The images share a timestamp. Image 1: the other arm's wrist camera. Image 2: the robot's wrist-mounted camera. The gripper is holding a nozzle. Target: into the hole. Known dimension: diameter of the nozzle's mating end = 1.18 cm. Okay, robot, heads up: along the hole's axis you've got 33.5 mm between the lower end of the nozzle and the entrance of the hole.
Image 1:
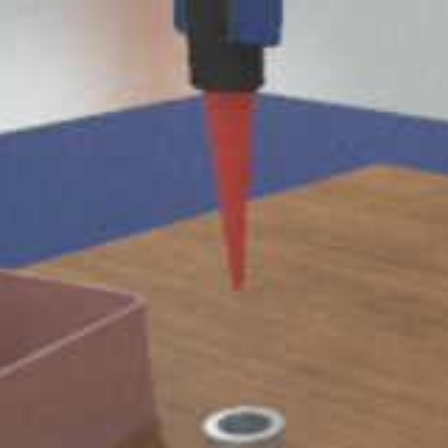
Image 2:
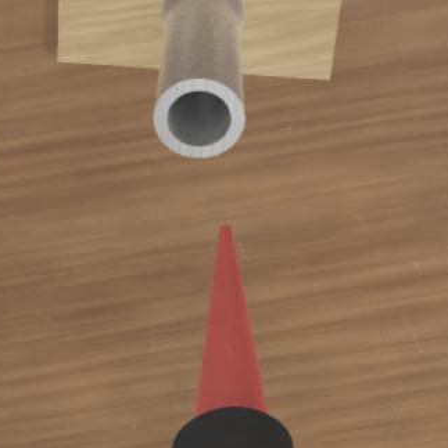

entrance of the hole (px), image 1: [244, 423]
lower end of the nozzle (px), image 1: [237, 288]
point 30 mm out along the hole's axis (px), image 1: [236, 312]
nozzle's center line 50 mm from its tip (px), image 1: [226, 71]
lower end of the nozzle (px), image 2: [225, 229]
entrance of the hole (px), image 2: [199, 119]
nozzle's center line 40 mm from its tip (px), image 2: [231, 406]
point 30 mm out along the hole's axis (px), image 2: [196, 198]
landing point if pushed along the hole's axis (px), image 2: [224, 136]
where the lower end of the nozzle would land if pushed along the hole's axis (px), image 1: [246, 412]

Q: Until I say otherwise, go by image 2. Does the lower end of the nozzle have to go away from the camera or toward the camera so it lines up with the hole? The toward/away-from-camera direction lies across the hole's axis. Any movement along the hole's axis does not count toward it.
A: toward

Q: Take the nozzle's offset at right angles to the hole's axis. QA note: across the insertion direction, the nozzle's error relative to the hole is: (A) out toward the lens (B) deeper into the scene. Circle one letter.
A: B

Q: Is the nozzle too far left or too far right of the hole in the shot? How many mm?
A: Right, 5.6 mm

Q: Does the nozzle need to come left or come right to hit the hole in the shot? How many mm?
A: Left, 5.6 mm

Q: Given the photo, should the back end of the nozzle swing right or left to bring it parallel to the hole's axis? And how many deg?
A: left, 1 degree

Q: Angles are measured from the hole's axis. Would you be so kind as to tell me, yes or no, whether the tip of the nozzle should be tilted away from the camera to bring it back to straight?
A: Yes

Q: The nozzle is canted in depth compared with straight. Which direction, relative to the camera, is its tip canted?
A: Toward the camera

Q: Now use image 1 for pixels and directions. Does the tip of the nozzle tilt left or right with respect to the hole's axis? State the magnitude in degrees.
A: left, 1 degree
